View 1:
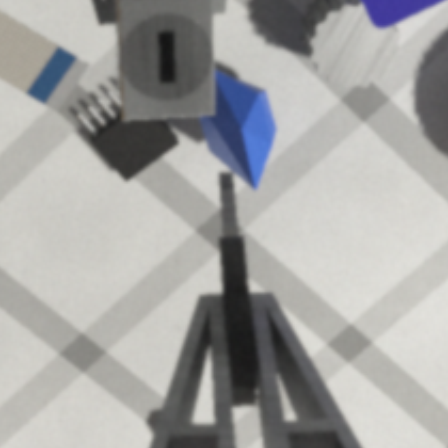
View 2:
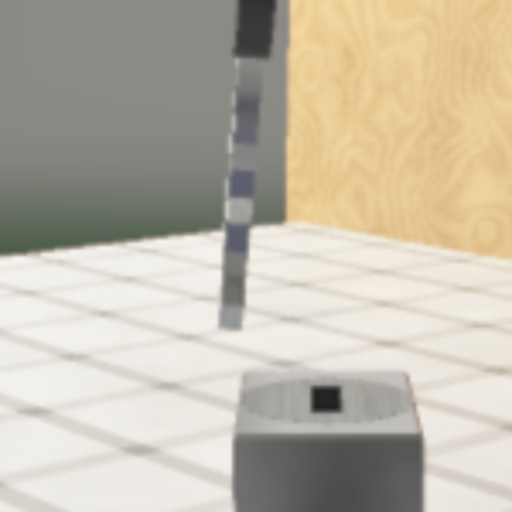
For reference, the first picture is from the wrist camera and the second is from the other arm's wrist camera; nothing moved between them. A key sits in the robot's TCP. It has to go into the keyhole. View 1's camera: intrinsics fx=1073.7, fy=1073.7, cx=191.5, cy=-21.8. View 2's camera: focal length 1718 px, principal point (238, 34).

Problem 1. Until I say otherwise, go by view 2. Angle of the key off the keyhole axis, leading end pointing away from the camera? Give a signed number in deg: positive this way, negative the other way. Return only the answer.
0.1
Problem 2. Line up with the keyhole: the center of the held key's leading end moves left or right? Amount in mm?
8.5 mm right
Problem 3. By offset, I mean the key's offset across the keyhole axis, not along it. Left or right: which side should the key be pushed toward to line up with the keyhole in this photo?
right
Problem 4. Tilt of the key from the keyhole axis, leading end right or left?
left
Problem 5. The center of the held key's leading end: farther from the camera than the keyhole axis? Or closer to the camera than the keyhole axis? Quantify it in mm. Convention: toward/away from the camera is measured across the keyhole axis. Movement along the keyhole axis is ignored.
22.6 mm farther
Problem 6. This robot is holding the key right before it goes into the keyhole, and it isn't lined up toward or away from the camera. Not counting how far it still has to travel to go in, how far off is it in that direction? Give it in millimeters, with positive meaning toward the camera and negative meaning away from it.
-22.6 mm
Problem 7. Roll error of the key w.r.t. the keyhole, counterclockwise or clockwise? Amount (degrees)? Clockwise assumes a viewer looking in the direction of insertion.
2.9° counterclockwise
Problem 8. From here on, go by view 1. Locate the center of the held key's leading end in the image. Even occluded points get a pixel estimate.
(226, 186)
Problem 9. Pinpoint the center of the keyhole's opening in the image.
(167, 57)
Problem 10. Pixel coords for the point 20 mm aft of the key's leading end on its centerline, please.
(232, 254)
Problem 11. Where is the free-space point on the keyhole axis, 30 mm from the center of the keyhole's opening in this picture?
(184, 143)
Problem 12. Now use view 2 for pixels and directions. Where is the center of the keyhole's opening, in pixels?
(326, 400)
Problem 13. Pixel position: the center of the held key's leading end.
(229, 327)
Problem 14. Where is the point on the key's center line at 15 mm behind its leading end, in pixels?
(241, 172)
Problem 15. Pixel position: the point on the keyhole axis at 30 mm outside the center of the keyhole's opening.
(323, 37)
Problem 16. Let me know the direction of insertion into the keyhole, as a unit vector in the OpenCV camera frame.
[0.01, 1.00, 0.05]
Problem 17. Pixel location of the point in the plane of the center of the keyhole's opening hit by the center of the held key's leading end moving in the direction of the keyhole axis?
(229, 339)
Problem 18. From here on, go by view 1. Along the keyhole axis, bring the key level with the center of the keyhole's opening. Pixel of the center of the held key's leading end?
(225, 183)
